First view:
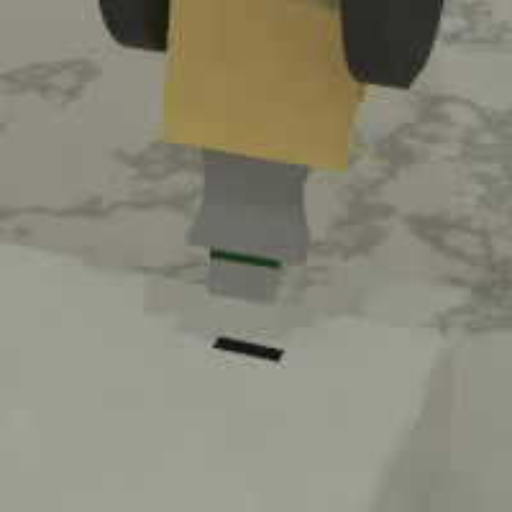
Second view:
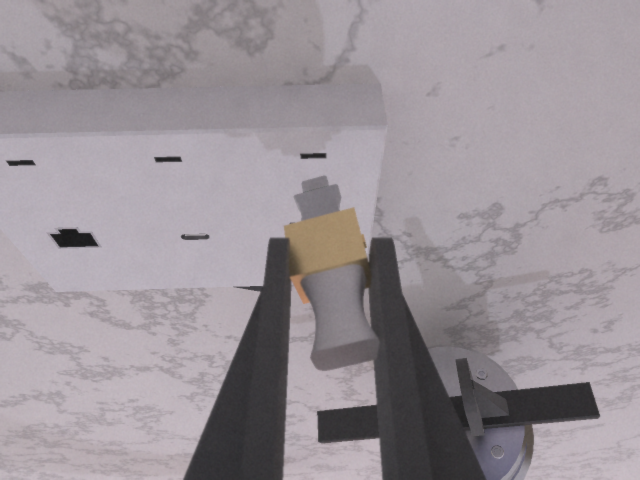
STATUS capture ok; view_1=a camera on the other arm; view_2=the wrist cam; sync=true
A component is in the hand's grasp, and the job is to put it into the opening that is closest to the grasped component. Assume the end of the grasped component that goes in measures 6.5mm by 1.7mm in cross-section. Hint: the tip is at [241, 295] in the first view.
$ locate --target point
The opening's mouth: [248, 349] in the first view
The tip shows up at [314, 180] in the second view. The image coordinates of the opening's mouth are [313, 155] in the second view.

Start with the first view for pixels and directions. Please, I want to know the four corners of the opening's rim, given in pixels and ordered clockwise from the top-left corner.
[219, 336], [284, 350], [278, 362], [212, 347]
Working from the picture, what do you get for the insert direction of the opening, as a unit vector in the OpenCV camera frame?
[-0.02, 0.71, 0.71]
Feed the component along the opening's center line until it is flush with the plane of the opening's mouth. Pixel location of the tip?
[243, 357]
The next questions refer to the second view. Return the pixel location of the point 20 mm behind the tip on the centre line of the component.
[325, 240]
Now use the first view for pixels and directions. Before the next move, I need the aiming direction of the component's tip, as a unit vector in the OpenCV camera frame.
[-0.15, 0.74, 0.66]
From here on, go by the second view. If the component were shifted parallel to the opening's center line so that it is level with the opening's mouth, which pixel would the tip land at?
[313, 159]
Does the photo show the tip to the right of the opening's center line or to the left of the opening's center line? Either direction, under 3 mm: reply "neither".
neither
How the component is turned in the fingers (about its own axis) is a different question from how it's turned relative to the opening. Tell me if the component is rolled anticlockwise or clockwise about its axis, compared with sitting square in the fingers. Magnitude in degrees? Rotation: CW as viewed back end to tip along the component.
13° anticlockwise
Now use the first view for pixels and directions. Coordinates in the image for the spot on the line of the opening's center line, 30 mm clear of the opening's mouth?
[239, 68]
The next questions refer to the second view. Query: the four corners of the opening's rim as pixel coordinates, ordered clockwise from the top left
[300, 153], [326, 152], [326, 158], [300, 158]
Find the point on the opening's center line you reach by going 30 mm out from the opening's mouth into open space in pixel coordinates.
[317, 252]
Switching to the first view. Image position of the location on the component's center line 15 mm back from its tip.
[258, 152]
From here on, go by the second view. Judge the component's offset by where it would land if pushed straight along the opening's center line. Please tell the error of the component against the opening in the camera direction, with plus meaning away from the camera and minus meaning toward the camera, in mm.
+1.3 mm
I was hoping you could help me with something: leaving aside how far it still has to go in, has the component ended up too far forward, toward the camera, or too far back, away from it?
back
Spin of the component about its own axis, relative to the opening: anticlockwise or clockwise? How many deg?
13° anticlockwise
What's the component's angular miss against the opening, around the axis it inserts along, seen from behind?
13 degrees counterclockwise
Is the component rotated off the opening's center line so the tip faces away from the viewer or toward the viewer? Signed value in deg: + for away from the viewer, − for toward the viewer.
5
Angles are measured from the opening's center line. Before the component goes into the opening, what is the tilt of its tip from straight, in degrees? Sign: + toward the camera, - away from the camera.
-5°
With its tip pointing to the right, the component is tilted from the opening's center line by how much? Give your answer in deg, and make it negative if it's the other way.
-6
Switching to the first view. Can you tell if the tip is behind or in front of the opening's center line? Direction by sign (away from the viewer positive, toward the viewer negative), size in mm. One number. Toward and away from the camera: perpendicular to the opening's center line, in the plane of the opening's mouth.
-1.3
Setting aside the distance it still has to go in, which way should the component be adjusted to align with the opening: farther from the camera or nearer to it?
Farther
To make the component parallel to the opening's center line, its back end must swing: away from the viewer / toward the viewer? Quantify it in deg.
3° toward
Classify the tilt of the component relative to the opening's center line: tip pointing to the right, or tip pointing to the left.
Left
